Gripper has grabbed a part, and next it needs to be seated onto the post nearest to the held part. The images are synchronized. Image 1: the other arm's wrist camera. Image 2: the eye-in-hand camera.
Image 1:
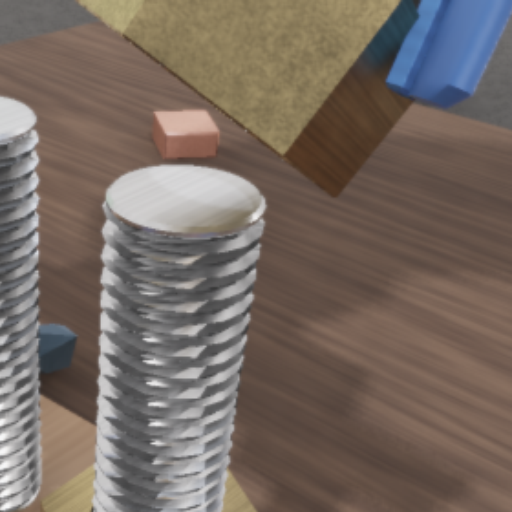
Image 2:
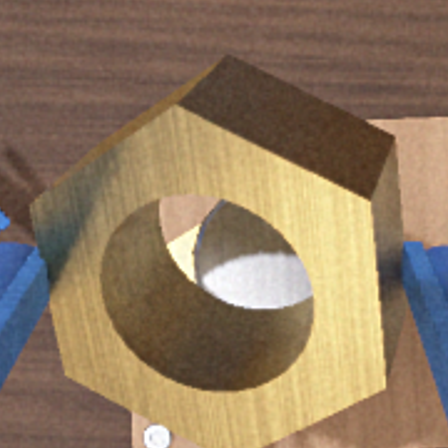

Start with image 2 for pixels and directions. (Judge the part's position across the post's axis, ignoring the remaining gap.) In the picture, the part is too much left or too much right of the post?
Too much left
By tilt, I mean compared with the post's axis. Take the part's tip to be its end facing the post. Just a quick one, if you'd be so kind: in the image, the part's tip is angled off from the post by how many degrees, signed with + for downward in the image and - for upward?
-31.8°
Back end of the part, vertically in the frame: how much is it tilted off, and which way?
31.8°, down
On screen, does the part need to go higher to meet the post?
No
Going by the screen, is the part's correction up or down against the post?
The correction is down on the screen.
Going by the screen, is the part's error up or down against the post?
The error is up on the screen.
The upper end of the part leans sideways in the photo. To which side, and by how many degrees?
Left, 14.9°
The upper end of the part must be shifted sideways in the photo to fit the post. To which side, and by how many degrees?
Right, 14.9°
